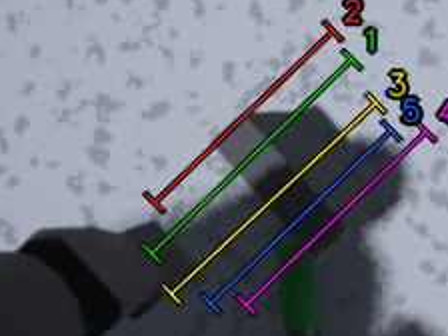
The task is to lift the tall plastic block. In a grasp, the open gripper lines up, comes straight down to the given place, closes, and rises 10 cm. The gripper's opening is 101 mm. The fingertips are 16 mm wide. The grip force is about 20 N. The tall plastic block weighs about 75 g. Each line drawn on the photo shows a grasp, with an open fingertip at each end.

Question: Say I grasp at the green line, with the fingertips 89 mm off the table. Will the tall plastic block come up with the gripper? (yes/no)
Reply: no
